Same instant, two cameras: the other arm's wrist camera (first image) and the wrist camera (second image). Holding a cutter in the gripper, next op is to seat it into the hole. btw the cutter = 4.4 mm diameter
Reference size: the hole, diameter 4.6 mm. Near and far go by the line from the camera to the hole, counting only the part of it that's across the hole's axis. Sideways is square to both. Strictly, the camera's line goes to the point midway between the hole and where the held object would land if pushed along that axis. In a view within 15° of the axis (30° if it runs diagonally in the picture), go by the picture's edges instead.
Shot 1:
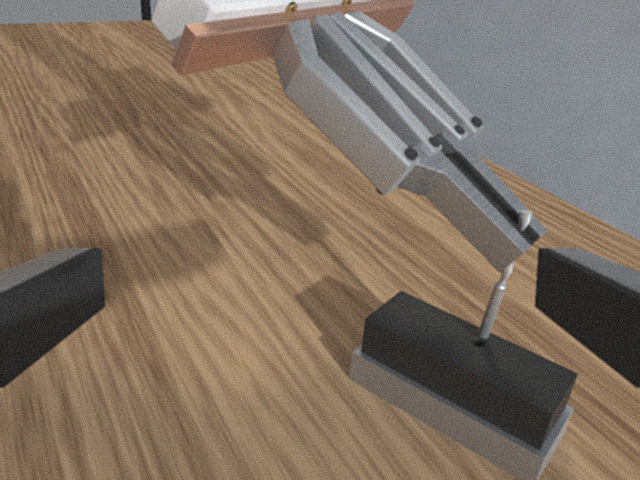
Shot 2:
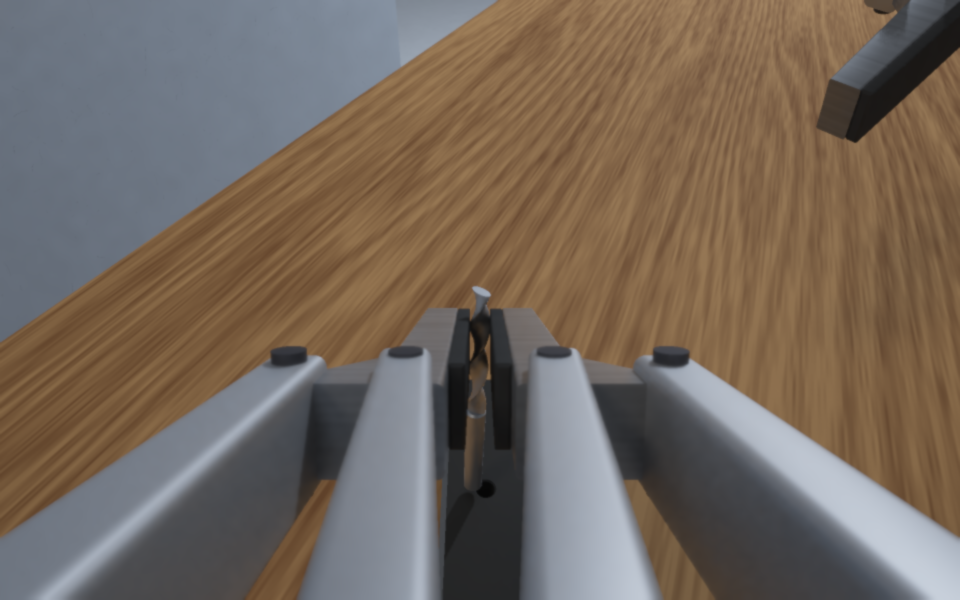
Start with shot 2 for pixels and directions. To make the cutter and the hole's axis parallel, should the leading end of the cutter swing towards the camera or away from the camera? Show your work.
Leading end at (472, 484)
50 mm back along its center line: (479, 323)
If it were straight, that would be at (470, 335)
The difference has a component of 13.3 px away from the camera
At about 3.5 px/mm, that's 13.3 / 3.5 = 3.8 mm
Its upper end leans asin(3.8 / 50) = 4° that way, so its leading end points towards the camera
Answer: Away

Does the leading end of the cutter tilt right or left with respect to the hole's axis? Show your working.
Leading end at (472, 484)
50 mm back along its center line: (479, 323)
If it were straight, that would be at (470, 335)
The difference has a component of 9.3 px right
At about 5.15 px/mm, that's 9.3 / 5.15 = 1.8 mm
Its upper end leans asin(1.8 / 50) = 2° that way, so its leading end points left
Answer: Left

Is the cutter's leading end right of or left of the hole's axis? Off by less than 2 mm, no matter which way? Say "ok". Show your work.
Leading end at (472, 484), hole at (485, 488)
Gap along the axis ≈ 1.7 mm
Pushed straight in, it lands at (472, 488)
Its miss has a component of 12.6 px left
Scale that way ≈ 4.06 px/mm
Offset = 12.6 / 4.06 = 3.1 mm
Answer: Left

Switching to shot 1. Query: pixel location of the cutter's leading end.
(482, 335)

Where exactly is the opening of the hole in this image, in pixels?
(478, 342)

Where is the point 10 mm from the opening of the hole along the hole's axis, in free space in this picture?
(483, 322)

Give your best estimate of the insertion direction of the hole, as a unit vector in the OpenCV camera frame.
[-0.07, 0.87, 0.50]

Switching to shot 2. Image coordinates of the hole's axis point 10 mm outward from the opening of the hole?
(485, 464)

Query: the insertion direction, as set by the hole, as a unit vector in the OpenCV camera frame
[0.00, 0.77, 0.64]

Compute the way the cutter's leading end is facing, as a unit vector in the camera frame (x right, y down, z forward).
[-0.04, 0.81, 0.58]

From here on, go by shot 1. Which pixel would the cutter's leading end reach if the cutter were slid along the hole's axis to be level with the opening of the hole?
(482, 338)
